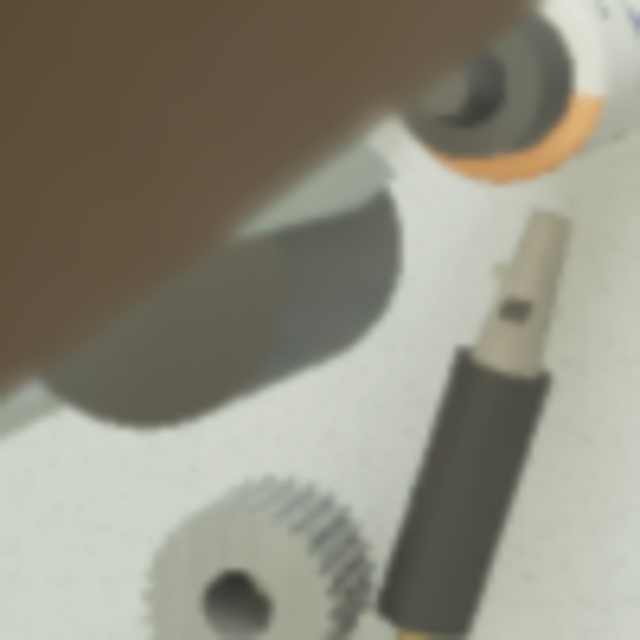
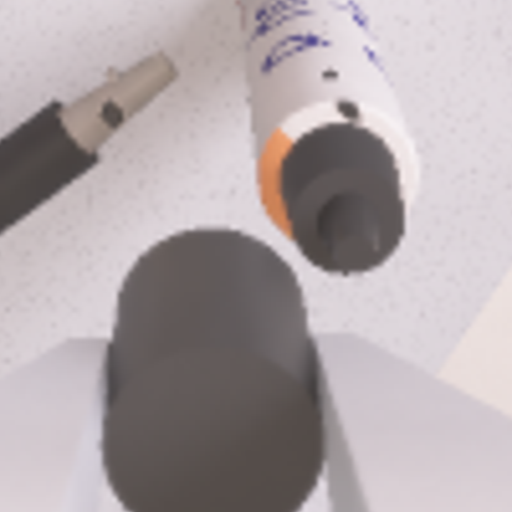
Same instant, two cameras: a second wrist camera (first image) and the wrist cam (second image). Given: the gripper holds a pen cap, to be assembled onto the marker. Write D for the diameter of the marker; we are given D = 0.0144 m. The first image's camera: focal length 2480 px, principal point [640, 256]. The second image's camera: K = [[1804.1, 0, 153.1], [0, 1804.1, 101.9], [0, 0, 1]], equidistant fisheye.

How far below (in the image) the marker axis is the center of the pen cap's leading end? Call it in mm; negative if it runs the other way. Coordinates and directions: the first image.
11.7
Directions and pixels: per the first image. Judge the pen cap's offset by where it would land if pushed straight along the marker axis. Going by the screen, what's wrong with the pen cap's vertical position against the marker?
It's low
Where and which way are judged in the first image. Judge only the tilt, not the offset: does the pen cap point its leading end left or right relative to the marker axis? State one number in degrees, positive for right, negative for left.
1
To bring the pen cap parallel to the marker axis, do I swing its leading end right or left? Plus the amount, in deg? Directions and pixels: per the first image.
Left, 1°
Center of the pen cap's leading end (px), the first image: [283, 244]
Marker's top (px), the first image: [440, 89]
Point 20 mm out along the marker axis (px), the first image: [380, 104]
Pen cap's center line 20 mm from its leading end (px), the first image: [196, 268]
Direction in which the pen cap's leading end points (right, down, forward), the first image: [0.16, -0.09, 0.98]
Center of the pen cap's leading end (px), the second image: [210, 315]
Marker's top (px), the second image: [355, 253]
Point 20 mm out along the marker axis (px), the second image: [372, 332]
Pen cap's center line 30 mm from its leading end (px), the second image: [213, 444]
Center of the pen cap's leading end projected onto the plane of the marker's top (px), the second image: [209, 284]
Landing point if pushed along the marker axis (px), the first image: [311, 233]
